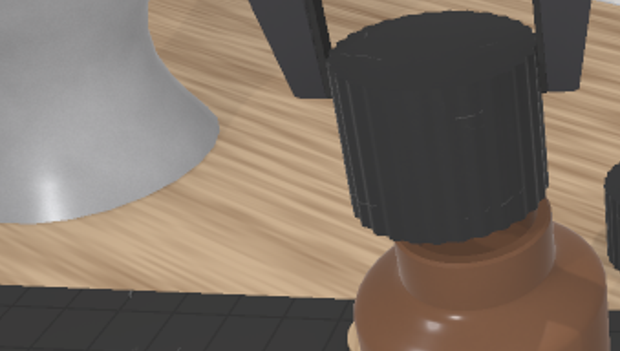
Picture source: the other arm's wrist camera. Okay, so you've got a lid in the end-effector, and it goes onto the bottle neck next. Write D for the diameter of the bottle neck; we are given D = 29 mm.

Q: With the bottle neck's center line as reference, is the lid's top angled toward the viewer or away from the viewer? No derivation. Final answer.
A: Away

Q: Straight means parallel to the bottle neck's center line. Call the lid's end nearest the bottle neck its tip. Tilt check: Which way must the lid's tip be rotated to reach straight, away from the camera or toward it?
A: The tip must be rotated 3° away from the camera.
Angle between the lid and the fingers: 6°
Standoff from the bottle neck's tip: 6.9 mm
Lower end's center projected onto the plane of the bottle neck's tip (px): (456,220)

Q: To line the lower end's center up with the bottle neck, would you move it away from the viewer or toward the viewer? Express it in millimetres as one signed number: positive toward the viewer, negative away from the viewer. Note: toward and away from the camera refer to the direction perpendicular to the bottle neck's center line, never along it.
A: -1.0
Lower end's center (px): (452,189)
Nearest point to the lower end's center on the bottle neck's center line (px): (468,184)
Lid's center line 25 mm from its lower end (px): (435,61)
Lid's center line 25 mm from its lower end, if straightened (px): (434,65)
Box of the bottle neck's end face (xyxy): [395, 173, 547, 263]
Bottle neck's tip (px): (472,215)
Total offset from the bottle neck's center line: 3.1 mm
